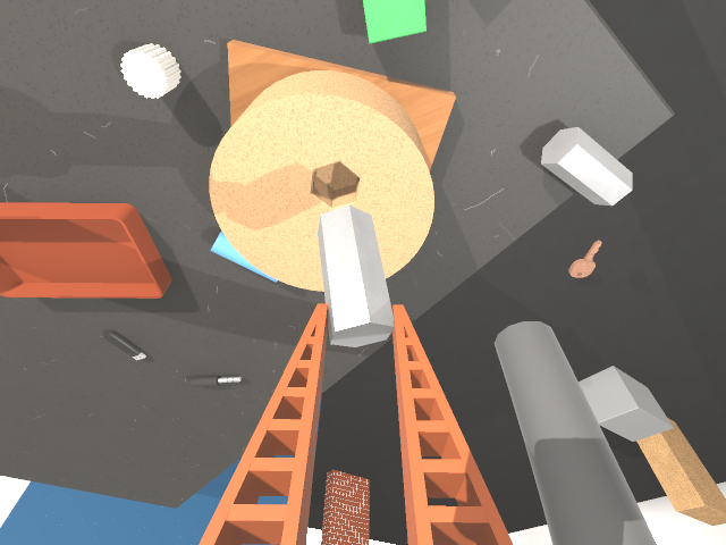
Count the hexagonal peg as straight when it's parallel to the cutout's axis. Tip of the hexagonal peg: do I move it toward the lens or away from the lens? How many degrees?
Away from the lens, 17°

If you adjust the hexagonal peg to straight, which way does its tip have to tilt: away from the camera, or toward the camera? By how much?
Away from the camera, 17 degrees

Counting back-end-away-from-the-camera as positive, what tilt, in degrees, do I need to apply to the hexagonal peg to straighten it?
-17 degrees

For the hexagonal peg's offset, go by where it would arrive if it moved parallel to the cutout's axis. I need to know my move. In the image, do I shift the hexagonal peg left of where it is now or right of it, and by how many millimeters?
Left of it, 7.3 mm

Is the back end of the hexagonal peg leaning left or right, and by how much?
Right, 13°

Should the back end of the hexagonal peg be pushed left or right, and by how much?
Left, 13°

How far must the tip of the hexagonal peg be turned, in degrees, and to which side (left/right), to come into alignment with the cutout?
13 degrees, right
